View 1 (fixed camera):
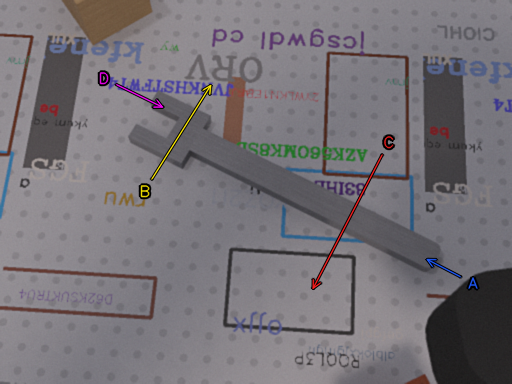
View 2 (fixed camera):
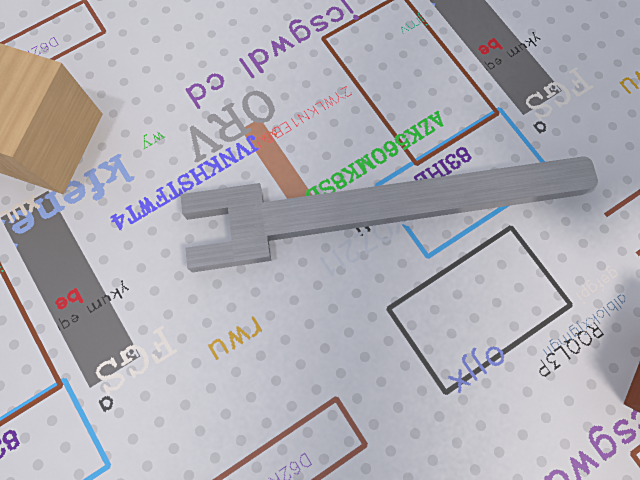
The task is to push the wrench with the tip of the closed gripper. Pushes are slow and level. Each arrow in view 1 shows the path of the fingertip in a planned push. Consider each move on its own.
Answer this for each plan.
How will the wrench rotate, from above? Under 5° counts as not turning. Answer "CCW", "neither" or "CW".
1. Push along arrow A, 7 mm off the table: neither
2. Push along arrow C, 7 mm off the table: CW
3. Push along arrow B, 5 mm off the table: CW
